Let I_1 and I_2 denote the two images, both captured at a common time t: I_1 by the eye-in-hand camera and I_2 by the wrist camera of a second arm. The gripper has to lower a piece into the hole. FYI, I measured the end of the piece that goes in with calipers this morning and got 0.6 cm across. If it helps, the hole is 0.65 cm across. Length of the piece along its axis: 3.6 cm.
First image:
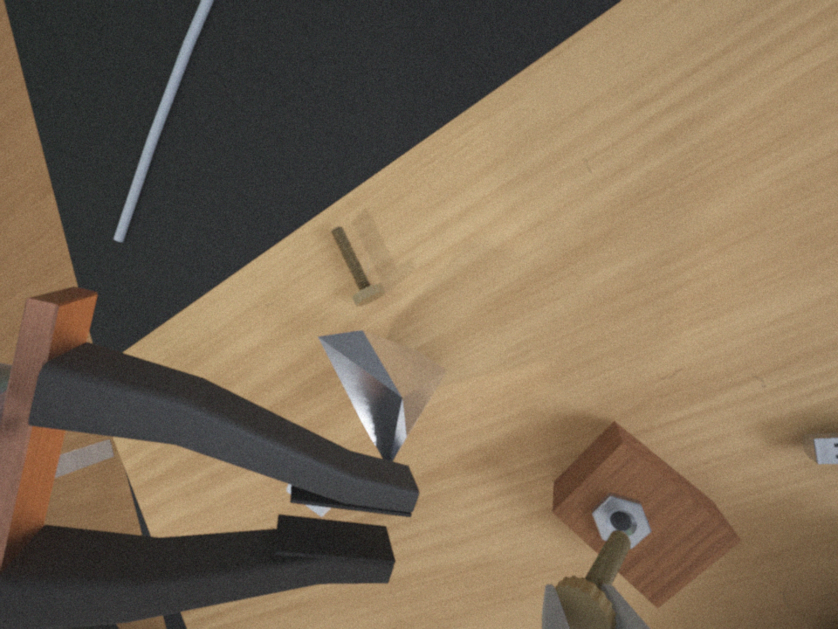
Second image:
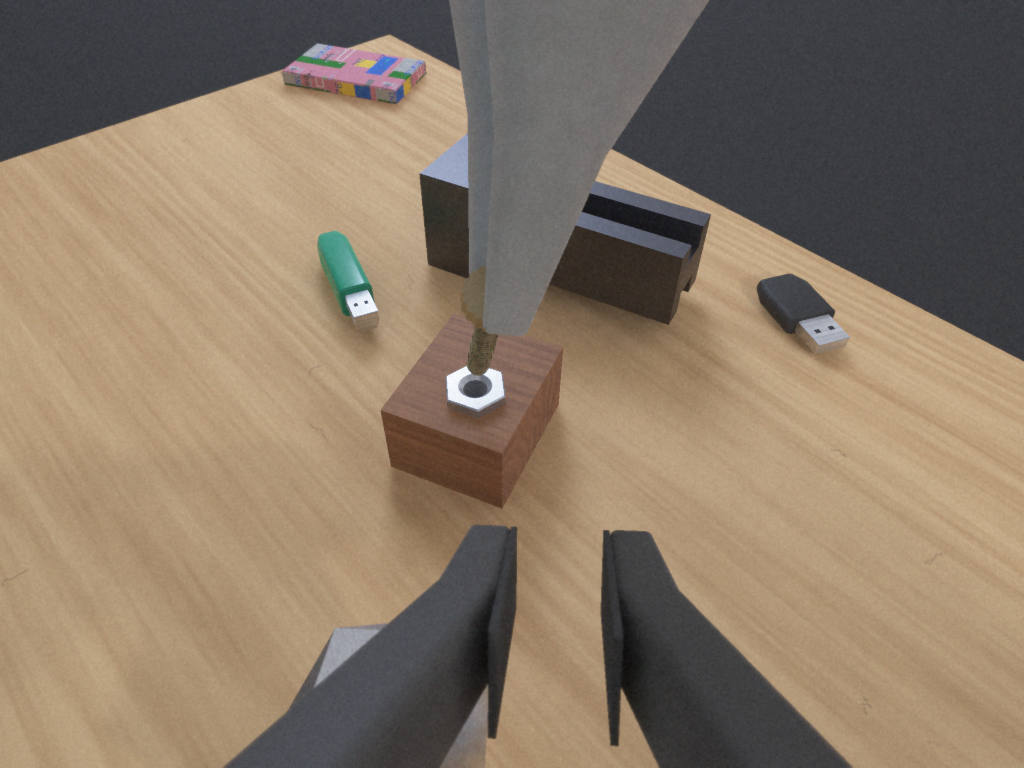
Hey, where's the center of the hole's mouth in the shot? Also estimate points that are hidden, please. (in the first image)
(621, 523)

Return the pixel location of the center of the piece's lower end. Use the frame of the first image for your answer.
(620, 539)

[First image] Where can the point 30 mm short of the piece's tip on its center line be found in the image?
(587, 601)

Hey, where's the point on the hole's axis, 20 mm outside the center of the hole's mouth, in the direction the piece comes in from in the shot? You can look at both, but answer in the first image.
(631, 562)

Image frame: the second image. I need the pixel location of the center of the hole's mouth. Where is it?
(475, 385)

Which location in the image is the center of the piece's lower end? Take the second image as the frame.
(477, 365)

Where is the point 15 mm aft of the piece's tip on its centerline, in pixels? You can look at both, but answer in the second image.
(484, 338)

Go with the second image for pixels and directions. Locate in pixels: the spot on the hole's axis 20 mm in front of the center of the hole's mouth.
(472, 329)

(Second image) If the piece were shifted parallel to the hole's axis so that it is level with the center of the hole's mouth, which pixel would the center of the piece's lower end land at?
(478, 388)

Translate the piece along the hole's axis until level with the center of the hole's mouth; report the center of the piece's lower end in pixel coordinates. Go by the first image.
(617, 524)

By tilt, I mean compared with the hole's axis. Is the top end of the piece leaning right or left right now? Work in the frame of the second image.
Right

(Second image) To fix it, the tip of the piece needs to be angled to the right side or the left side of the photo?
It needs to be angled to the right side.

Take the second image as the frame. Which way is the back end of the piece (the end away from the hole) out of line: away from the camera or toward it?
Toward it

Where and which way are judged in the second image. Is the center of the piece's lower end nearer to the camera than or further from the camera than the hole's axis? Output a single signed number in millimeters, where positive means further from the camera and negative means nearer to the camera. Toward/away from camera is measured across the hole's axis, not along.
-1.0
